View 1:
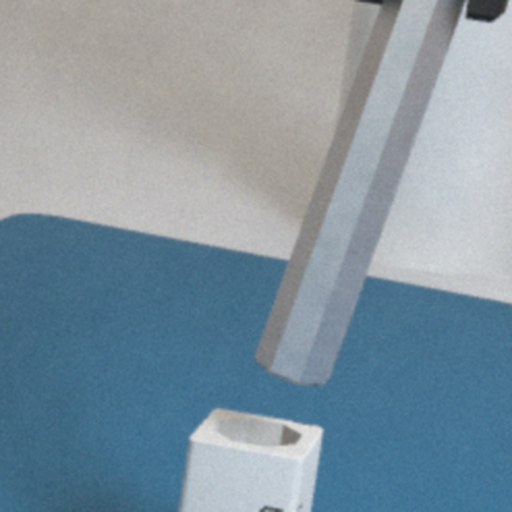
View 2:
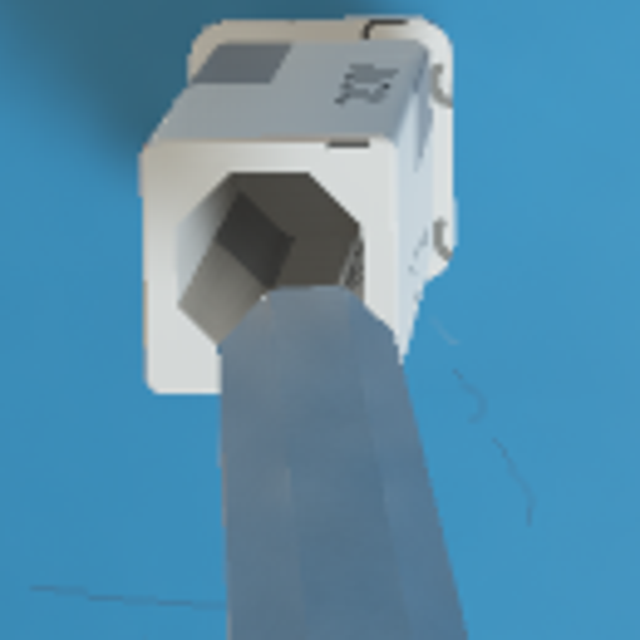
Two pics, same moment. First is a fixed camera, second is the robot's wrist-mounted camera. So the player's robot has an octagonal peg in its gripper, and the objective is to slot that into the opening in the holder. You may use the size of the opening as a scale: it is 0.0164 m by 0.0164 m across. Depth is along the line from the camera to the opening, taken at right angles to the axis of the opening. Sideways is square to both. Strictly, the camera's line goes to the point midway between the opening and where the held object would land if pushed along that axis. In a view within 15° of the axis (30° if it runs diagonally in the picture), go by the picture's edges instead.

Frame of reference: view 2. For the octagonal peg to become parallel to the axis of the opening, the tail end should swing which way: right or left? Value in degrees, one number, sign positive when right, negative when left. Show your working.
Tip at (306, 370)
30 mm back along its center line: (329, 535)
If it were straight, that would be at (244, 539)
The difference has a component of 77.4 px right
At about 14.42 px/mm, that's 77.4 / 14.42 = 5.4 mm
Its tail end leans asin(5.4 / 30) = 10° that way, so its tip points left
Answer: -10

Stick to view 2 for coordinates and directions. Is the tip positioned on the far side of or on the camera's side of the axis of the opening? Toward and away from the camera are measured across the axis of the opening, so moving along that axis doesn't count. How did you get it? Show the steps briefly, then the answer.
View 2: tip at (306, 370), opening at (269, 265)
View 1: tip at (290, 371), opening at (257, 432)
Let g be the gap along the axis, d the offset away from view 2's camera, and s the offset to the right in view 2
s ≈ 6.2 mm
In view 2 it looks 6.1 mm out along the axis: 0.36 g + 0.93 d - 0.04 s = 6.1
In view 1 it looks 12.0 mm out along the axis: 0.96 g - 0.24 d - 0.16 s = 12.0
Solving: g = 13.9 mm, d = 1.4 mm
Answer: far side

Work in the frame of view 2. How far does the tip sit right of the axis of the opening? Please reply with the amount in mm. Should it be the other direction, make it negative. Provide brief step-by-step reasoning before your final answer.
Tip at (306, 370), opening at (269, 265)
Gap along the axis ≈ 13.9 mm
Pushed straight in, it lands at (329, 309)
Its miss has a component of 71.5 px right
Scale that way ≈ 11.45 px/mm
Offset = 71.5 / 11.45 = 6.2 mm
Answer: +6.2
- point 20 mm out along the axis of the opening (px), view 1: (273, 330)
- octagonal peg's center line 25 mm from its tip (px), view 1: (334, 249)
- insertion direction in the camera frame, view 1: [-0.15, 0.99, 0.04]
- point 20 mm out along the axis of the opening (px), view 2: (229, 352)
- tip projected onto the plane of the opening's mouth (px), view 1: (279, 442)

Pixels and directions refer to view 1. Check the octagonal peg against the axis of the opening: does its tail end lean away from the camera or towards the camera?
towards

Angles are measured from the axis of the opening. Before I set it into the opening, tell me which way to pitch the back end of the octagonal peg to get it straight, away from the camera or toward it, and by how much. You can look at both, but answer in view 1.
Away from the camera by 2°

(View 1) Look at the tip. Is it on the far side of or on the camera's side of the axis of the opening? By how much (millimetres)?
4.6 mm to the camera's side

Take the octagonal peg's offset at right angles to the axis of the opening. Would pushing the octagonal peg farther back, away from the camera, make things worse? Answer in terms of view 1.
No
